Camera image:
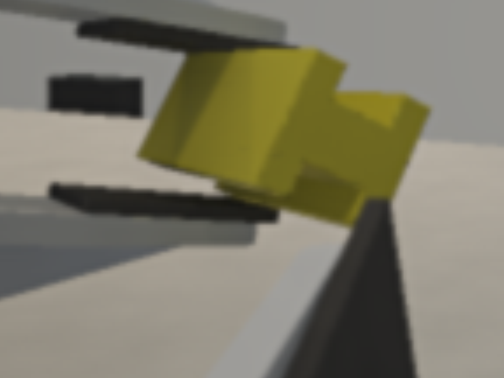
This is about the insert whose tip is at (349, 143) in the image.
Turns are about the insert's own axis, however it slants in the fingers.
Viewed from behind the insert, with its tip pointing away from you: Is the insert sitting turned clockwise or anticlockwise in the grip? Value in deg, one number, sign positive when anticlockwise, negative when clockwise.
17
